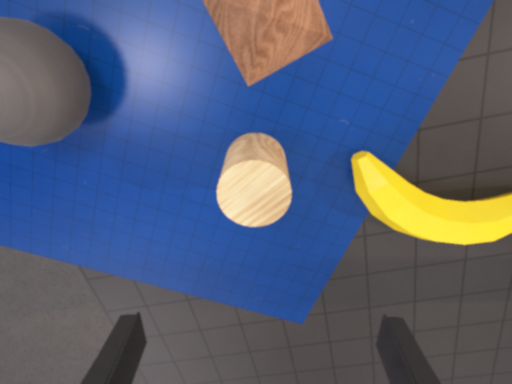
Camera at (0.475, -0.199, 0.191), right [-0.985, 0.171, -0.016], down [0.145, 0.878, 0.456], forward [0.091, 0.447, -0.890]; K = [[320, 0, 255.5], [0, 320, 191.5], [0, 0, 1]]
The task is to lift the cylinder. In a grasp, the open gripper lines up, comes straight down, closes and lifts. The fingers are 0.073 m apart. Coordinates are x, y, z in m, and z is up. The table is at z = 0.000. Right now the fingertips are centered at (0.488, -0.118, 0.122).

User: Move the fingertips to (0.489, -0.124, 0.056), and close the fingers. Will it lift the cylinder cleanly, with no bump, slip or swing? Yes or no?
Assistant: No

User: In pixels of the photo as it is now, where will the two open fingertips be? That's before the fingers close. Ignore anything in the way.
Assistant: (182, 205) and (332, 206)
